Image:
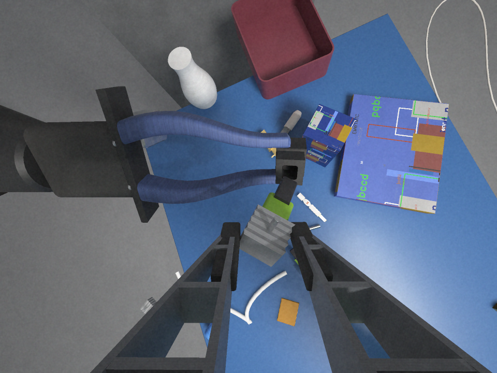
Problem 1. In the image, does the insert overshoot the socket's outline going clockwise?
Yes.

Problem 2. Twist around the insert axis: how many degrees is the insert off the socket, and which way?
23°, clockwise

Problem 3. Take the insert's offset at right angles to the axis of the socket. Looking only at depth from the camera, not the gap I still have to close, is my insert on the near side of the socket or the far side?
It's on the far side.

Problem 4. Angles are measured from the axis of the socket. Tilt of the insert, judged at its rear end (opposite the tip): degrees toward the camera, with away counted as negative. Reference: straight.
-12°

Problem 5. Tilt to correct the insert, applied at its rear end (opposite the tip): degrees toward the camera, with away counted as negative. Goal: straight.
12°

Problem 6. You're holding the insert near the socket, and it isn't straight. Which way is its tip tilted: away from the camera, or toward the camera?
toward

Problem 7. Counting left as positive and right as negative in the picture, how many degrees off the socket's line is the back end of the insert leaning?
13°

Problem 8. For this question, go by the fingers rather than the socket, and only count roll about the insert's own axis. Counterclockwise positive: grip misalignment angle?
-18°

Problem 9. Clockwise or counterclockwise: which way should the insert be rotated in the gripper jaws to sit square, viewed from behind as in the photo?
Counterclockwise

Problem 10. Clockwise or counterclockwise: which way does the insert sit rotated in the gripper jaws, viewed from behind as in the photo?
Clockwise
